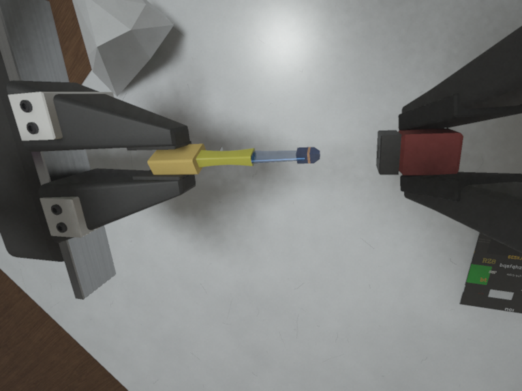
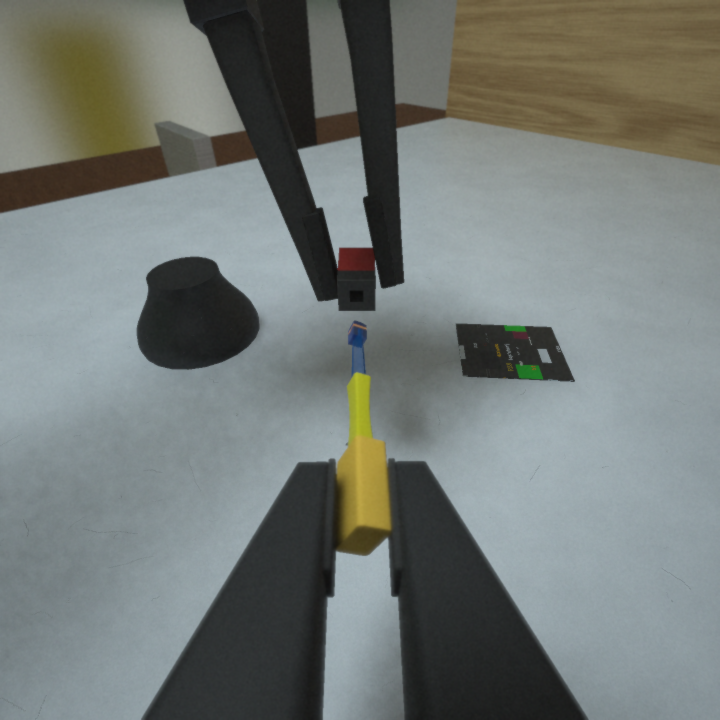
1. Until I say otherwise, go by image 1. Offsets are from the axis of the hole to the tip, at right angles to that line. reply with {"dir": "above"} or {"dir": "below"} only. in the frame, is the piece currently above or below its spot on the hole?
{"dir": "below"}
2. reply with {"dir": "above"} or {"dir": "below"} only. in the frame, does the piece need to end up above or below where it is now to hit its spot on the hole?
{"dir": "above"}
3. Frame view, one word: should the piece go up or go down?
up
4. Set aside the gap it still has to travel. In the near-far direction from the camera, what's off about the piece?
It's too near the camera.
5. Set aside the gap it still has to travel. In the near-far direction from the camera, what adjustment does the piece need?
Move it farther from the camera.
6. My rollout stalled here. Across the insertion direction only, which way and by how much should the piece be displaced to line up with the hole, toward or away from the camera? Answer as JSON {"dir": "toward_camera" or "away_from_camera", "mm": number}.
{"dir": "away_from_camera", "mm": 3.2}
